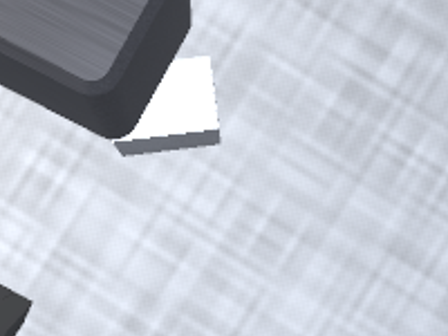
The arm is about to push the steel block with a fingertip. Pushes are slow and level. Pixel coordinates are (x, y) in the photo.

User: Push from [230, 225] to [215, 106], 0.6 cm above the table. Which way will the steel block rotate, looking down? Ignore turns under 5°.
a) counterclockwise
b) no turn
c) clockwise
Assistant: a
